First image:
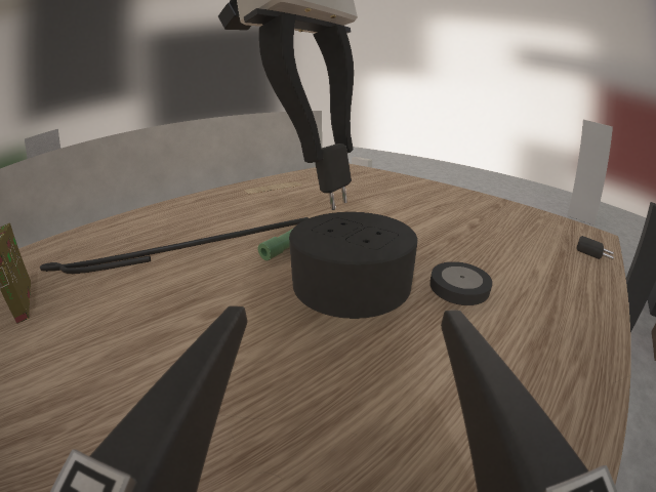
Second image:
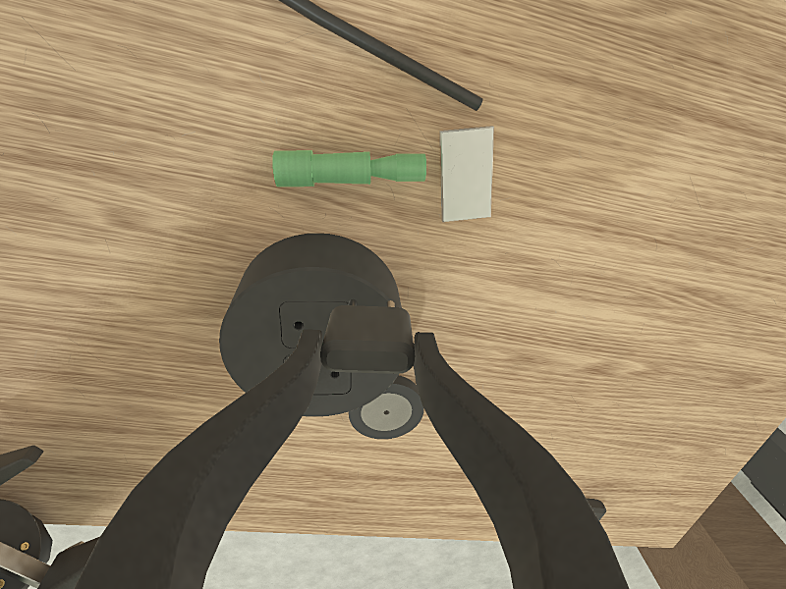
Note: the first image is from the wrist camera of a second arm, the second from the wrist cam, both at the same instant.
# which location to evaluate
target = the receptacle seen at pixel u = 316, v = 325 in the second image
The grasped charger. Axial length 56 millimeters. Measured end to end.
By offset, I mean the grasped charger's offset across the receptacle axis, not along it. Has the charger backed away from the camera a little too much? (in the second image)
No
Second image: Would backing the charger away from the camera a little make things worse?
No
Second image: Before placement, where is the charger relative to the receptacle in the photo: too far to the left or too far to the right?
It's too far to the right.
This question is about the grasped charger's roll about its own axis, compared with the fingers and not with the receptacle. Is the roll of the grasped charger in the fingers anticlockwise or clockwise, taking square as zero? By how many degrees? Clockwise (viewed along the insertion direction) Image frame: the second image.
0 degrees
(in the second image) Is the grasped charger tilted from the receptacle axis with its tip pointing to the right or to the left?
Right
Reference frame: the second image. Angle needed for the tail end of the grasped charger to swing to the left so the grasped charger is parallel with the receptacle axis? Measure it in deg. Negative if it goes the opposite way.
-5
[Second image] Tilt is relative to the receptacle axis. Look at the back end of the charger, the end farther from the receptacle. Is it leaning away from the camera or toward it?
Toward it
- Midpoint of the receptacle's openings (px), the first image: [337, 227]
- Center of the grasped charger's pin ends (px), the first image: [339, 206]
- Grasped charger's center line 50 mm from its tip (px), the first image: [330, 153]
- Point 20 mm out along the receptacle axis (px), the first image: [337, 204]
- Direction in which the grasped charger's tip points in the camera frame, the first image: [0.17, 0.90, 0.40]
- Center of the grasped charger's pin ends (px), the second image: [371, 303]
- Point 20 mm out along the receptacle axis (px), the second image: [314, 348]
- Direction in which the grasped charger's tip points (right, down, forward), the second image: [-0.03, -0.36, 0.93]
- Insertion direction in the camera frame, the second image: [-0.10, -0.48, 0.87]
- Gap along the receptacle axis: 7 mm
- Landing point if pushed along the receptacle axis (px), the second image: [370, 296]
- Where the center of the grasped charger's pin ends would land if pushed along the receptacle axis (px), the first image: [339, 213]
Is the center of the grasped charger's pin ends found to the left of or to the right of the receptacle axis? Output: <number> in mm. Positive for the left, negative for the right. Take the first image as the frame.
-2
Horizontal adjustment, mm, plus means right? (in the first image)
-2 mm
